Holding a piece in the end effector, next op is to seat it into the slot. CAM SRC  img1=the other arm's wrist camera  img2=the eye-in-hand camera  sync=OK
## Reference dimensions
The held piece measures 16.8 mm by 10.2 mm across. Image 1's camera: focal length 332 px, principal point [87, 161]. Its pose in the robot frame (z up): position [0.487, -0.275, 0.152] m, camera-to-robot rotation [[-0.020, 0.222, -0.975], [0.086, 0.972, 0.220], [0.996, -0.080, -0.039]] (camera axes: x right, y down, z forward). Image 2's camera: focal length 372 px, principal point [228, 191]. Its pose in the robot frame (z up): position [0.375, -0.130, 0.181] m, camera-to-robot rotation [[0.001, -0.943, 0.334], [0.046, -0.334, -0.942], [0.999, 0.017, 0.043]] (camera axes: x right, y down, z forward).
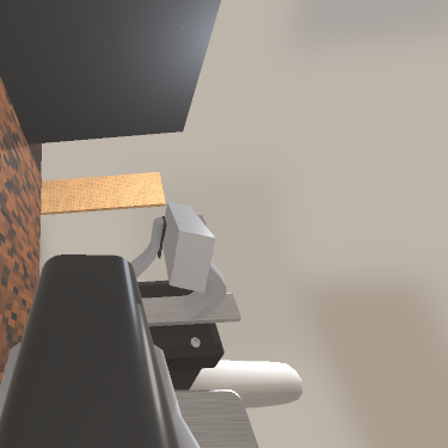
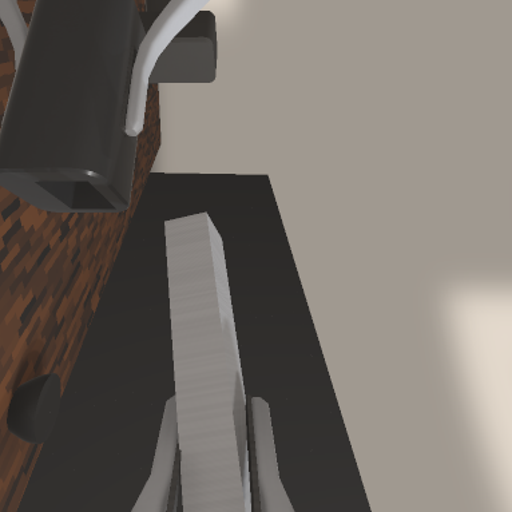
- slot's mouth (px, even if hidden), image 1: [98, 297]
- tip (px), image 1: [192, 262]
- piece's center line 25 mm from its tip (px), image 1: [182, 239]
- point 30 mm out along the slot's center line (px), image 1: [96, 249]
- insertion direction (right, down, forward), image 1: [-0.01, 0.19, -0.98]
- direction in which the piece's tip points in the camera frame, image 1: [-0.17, 0.03, -0.98]
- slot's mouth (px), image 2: [78, 196]
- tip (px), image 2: [195, 230]
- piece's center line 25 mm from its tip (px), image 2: [206, 333]
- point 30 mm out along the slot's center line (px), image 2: [56, 327]
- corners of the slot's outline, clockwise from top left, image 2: [33, 181], [87, 181], [116, 208], [71, 209]
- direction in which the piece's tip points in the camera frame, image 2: [-0.14, -0.85, 0.51]
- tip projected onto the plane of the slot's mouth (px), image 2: [196, 206]
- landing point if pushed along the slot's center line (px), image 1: [199, 273]

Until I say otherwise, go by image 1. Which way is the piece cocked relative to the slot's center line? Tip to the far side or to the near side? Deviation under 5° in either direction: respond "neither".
near side

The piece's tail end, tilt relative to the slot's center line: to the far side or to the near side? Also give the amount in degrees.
far side, 11°

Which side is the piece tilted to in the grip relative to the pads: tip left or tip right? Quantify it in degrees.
left, 10°

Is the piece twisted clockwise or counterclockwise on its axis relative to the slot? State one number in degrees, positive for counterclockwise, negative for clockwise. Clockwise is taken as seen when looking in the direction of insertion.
+8

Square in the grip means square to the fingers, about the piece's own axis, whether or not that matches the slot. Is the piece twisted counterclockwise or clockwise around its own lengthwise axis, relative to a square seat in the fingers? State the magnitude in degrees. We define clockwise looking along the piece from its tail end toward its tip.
counterclockwise, 13°

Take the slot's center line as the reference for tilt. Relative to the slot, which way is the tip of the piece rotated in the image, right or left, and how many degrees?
Left, 6 degrees

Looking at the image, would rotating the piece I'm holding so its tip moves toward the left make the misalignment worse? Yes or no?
Yes
